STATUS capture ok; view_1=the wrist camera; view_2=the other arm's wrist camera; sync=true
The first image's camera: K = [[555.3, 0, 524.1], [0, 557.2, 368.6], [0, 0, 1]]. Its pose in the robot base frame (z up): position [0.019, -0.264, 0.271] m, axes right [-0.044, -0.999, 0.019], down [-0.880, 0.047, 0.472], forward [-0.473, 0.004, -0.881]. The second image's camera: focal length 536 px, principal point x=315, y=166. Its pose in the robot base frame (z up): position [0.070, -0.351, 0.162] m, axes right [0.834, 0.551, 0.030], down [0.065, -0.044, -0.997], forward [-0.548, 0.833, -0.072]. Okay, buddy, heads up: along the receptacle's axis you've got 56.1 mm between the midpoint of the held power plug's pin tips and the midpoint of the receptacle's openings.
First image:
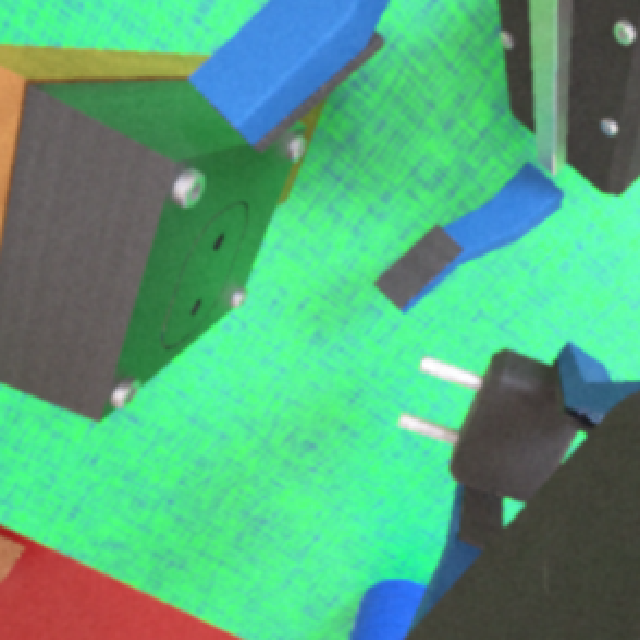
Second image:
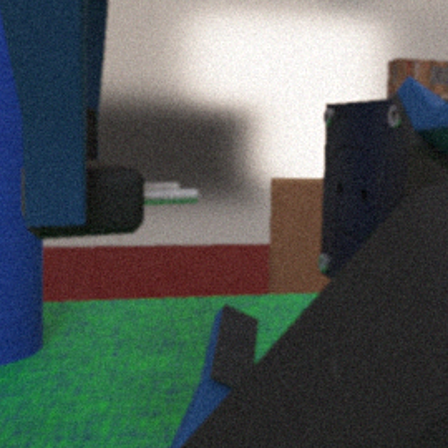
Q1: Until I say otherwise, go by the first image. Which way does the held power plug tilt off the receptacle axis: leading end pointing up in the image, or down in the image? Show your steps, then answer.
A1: Leading end at x=410, y=390
30 mm back along its center line: x=512, y=426
If it were straight, that would be at x=505, y=437
The difference has a component of 12.1 px up in the image
At about 3.57 px/mm, that's 12.1 / 3.57 = 3.4 mm
Its rear end leans asin(3.4 / 30) = 7° that way, so its leading end points down in the image
=> Down
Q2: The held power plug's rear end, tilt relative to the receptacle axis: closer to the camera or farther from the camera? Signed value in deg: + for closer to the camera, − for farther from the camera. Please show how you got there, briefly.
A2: Leading end at x=410, y=390
30 mm back along its center line: x=512, y=426
If it were straight, that would be at x=505, y=437
The difference has a component of 2.4 px closer to the camera
At about 1.0 px/mm, that's 2.4 / 1.0 = 2.4 mm
Its rear end leans asin(2.4 / 30) = 5° that way, so its leading end points farther from the camera
=> 5
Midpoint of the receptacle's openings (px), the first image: x=207, y=275
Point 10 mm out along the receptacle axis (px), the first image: x=247, y=295
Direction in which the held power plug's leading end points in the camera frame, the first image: [-0.92, -0.34, -0.19]
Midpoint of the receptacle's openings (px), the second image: x=351, y=191
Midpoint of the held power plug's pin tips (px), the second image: x=187, y=192
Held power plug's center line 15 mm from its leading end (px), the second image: x=139, y=193
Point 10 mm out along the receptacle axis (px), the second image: x=325, y=192
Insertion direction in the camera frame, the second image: [0.92, 0.00, 0.39]
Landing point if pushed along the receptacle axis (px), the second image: x=345, y=189
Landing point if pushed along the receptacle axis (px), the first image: x=201, y=290
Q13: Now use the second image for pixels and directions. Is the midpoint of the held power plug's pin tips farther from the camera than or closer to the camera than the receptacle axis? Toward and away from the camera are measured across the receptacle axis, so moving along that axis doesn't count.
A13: Farther
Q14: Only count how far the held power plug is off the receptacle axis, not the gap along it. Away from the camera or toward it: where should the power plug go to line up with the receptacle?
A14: Toward it
